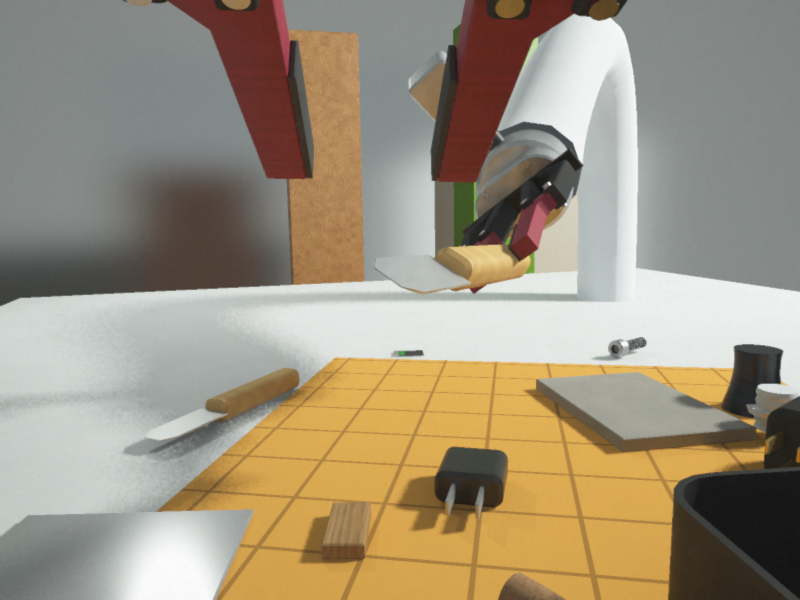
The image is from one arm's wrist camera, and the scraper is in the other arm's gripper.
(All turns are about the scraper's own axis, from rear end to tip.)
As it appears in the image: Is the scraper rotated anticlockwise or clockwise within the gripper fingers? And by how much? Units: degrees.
24° anticlockwise
